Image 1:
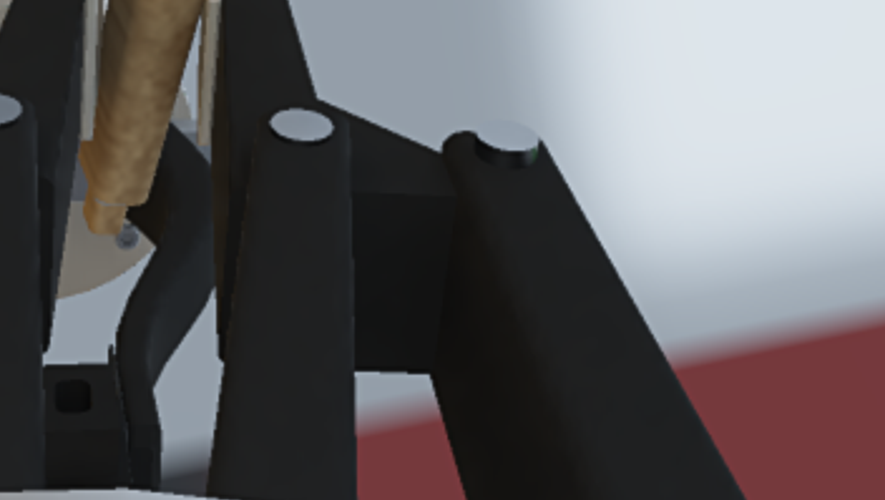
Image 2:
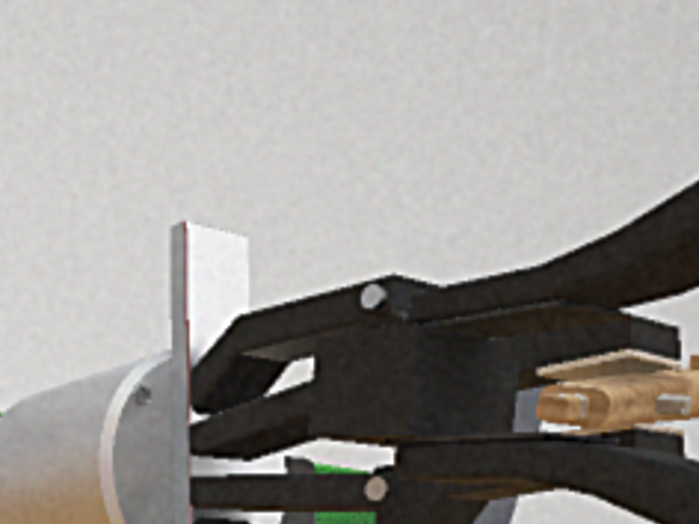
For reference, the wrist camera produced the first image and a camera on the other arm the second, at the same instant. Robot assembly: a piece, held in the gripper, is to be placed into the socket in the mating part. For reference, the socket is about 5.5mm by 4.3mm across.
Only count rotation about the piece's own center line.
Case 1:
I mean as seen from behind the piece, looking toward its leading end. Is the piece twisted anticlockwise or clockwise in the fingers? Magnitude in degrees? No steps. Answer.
17° anticlockwise
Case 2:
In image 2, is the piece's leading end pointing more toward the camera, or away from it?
Toward
